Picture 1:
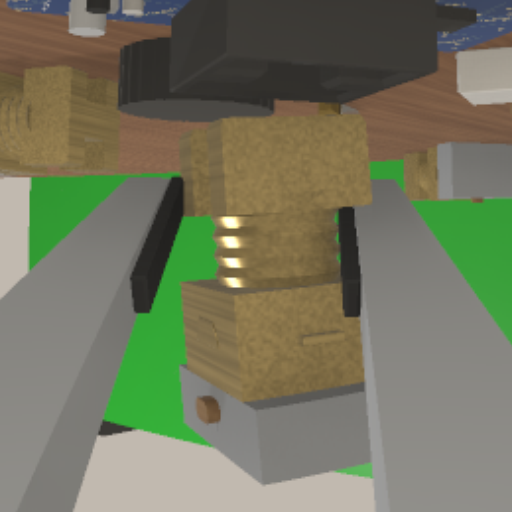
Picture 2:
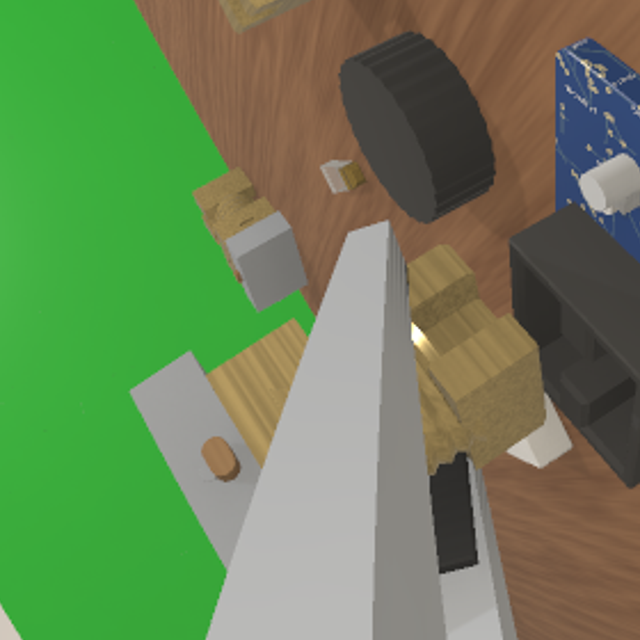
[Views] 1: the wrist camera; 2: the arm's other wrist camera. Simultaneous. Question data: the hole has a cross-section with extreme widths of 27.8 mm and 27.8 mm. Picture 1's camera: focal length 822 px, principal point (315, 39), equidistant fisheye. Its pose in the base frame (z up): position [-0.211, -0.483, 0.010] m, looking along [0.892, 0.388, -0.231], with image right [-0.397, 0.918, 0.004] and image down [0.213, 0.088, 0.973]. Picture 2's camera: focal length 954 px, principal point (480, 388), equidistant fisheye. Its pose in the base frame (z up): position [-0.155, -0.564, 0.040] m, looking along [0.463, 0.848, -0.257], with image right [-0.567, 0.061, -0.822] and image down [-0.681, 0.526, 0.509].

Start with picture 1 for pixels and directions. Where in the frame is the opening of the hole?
(294, 83)
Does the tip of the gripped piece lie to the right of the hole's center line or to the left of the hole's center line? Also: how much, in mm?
Left, 4.6 mm
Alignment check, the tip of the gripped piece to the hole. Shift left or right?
Right
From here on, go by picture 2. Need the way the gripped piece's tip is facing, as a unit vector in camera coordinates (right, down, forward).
[0.82, -0.55, 0.19]
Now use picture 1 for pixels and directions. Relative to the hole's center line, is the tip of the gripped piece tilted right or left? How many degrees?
Left, 4°
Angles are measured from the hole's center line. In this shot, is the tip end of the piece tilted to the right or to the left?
It's tilted to the left.
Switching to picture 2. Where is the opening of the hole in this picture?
(571, 370)
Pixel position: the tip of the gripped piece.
(499, 333)
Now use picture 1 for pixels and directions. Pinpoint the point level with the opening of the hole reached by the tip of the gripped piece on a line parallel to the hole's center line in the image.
(267, 95)
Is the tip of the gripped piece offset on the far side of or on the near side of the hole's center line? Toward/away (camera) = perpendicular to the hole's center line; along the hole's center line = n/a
Far side
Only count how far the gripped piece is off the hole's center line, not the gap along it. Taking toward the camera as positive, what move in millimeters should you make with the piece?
12.2 mm
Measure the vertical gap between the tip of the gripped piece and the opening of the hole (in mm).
5.1 mm
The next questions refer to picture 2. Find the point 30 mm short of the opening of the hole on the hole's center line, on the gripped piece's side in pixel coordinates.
(416, 468)
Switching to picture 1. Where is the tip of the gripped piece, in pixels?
(267, 124)
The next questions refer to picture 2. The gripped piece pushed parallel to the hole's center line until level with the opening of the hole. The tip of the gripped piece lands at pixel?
(524, 318)
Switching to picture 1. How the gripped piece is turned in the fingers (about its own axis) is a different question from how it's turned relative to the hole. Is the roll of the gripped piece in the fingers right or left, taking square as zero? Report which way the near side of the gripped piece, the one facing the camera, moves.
Right
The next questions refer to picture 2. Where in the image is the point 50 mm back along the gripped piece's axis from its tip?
(246, 500)
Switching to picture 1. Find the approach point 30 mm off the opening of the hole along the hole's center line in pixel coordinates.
(294, 269)
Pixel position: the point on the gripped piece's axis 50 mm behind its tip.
(288, 404)
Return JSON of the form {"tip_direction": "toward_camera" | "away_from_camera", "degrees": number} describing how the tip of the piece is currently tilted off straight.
{"tip_direction": "toward_camera", "degrees": 2}
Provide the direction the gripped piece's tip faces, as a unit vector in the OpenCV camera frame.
[-0.08, -0.98, 0.19]
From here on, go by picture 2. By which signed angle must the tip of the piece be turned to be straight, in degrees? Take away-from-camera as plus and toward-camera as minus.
+4°
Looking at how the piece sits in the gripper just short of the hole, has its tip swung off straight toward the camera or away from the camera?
Its tip has swung 4° toward the camera.
